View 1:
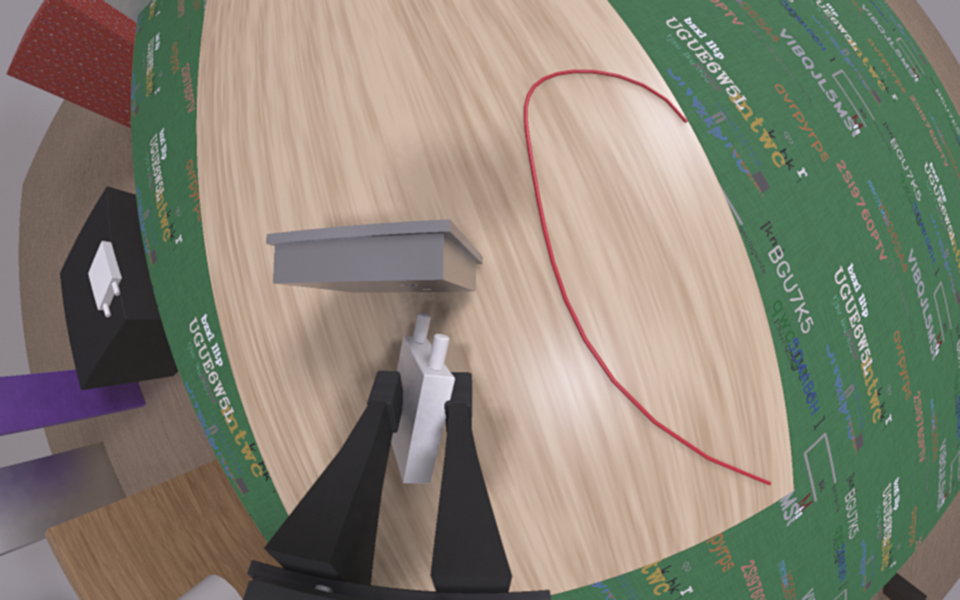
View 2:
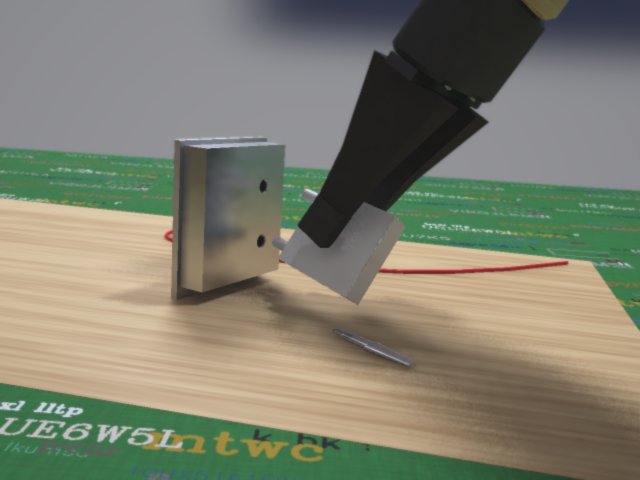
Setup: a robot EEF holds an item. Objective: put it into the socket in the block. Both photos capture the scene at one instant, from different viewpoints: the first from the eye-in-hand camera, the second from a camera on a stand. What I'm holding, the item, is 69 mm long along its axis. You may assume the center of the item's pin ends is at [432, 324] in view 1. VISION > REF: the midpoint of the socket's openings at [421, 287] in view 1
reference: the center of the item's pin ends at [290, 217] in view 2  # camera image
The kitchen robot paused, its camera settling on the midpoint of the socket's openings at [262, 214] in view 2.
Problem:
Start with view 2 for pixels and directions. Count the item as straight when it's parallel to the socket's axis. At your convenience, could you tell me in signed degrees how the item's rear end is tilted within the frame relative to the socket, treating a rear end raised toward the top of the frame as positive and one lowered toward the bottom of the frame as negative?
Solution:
-11.8°
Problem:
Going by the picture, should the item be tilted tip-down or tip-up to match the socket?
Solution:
tip-down
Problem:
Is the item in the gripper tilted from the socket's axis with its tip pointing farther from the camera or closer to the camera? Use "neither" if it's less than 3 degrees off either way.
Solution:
farther
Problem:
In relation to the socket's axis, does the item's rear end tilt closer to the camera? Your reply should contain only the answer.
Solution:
yes
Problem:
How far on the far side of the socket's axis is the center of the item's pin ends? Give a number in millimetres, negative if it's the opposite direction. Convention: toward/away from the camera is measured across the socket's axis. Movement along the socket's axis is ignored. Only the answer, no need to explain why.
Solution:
5.1
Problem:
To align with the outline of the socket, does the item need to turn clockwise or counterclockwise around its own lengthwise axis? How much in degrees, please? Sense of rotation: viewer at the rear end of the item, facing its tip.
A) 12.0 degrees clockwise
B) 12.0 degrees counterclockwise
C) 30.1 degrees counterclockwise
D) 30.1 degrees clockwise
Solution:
C
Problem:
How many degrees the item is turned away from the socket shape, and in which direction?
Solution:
30.1° clockwise
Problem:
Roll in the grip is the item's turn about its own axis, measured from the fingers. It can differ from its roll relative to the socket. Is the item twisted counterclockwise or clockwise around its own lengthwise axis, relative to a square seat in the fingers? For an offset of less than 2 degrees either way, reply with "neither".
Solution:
clockwise
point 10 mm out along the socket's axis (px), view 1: [421, 310]
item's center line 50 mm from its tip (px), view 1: [412, 421]
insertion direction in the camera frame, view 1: [0.00, -1.00, 0.03]
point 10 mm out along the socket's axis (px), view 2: [276, 216]
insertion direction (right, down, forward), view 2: [-0.84, -0.17, 0.52]
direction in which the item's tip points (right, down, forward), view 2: [-0.65, -0.35, 0.67]
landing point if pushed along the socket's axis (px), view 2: [267, 213]
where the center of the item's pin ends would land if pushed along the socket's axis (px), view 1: [432, 287]
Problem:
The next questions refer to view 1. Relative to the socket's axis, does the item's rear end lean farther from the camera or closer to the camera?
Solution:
farther
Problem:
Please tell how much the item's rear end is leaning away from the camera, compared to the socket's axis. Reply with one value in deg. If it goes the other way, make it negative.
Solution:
12.8
